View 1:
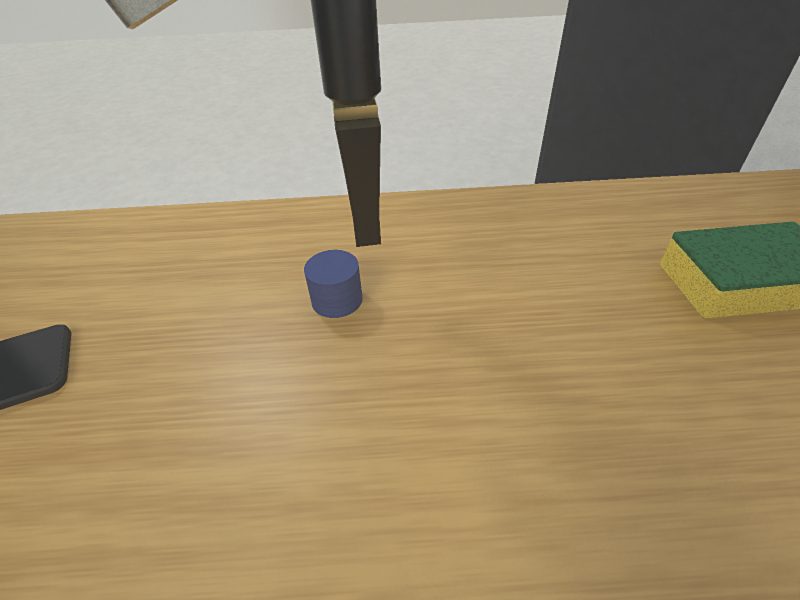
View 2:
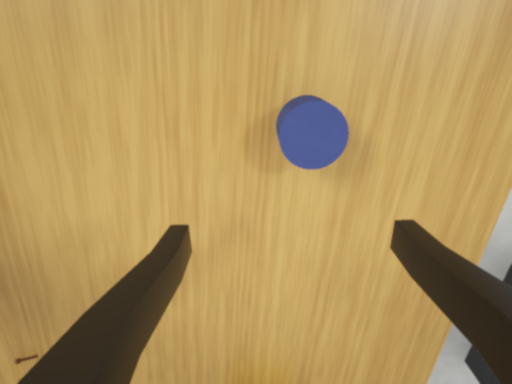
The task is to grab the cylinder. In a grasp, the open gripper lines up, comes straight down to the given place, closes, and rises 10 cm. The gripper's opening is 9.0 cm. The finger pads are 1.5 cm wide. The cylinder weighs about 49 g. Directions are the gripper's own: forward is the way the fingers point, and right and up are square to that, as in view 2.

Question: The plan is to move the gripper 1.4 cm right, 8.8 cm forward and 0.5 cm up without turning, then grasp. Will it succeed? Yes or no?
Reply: No

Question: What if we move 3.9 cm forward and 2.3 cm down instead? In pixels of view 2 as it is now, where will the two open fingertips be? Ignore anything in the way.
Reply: [208, 236] and [359, 233]

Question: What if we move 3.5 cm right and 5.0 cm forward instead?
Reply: [266, 192] and [417, 189]
